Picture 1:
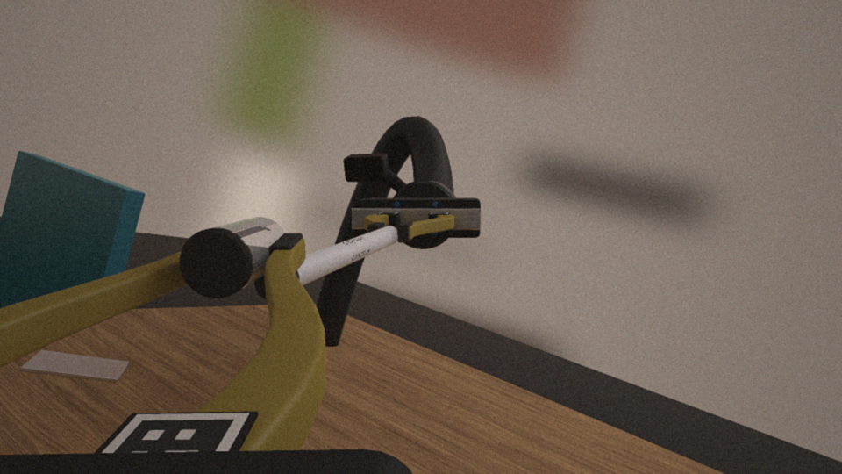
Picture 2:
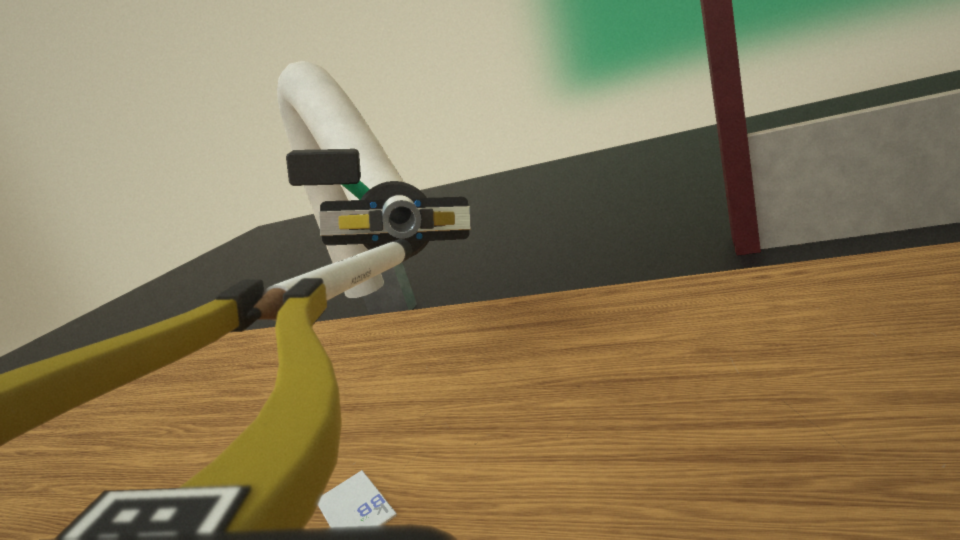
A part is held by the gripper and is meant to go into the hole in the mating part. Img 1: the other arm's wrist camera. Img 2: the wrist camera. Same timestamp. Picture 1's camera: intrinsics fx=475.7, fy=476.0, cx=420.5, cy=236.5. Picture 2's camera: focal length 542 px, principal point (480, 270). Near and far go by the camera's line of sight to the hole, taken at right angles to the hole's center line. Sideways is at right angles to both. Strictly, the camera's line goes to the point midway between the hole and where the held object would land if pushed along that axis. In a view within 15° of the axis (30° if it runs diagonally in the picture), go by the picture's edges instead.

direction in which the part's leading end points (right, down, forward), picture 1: [-0.32, 0.16, -0.94]
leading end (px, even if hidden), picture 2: (402, 249)
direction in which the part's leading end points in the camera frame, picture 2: [0.17, -0.17, 0.97]
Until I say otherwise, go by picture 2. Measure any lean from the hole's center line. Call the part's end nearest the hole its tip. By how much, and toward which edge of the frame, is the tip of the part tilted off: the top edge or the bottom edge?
2° toward the bottom edge
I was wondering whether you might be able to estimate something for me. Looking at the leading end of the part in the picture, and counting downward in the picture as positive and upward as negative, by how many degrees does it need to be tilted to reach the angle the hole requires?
-2°
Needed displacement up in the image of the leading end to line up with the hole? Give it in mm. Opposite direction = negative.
+16
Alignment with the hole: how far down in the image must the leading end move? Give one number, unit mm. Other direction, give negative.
-16
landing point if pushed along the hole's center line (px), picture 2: (402, 249)
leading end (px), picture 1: (265, 285)
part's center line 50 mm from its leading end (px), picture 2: (367, 264)
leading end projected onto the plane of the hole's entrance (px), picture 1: (264, 286)
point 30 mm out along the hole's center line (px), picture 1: (282, 234)
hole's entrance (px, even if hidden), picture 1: (260, 244)
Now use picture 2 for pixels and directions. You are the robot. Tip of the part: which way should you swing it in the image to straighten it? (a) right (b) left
b
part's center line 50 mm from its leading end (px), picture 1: (330, 259)
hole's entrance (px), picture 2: (402, 219)
